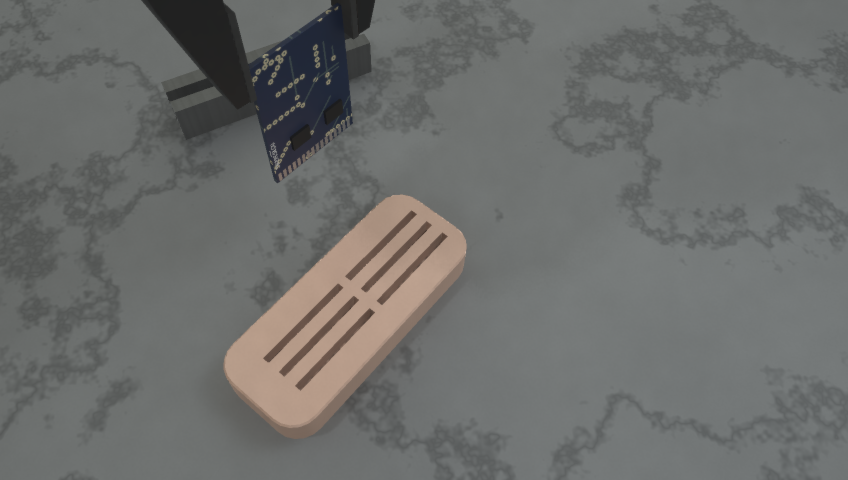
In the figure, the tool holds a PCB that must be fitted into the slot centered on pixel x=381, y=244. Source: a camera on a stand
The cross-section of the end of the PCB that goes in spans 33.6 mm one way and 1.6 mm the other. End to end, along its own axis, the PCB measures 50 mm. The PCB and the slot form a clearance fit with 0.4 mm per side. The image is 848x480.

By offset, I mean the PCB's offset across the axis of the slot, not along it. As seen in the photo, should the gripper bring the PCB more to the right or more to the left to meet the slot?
It should bring it more to the right.

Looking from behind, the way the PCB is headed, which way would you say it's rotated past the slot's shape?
Clockwise.

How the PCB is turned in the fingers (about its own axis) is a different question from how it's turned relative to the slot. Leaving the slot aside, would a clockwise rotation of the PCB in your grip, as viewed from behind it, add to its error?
No

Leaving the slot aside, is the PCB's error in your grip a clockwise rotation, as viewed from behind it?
No

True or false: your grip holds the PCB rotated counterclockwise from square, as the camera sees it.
True

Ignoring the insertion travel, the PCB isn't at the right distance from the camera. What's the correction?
Bring it closer to the camera.
